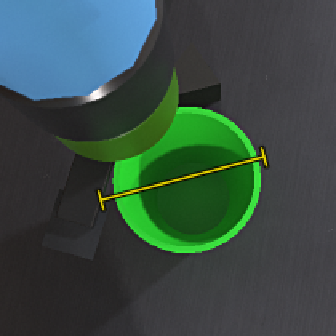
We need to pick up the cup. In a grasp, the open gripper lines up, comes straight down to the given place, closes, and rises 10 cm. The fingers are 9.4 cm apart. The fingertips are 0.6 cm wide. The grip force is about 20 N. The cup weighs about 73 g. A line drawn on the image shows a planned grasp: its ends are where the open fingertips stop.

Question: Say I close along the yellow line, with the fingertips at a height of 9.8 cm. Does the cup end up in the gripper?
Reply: No
